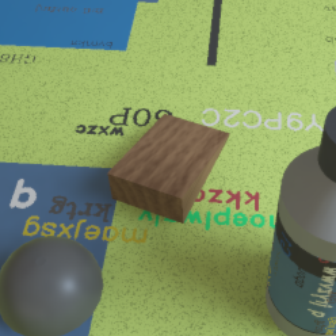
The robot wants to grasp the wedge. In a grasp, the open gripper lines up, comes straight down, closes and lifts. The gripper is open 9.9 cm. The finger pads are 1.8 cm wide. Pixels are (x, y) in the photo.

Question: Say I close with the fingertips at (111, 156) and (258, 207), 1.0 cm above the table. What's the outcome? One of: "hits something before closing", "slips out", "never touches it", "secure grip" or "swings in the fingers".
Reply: secure grip
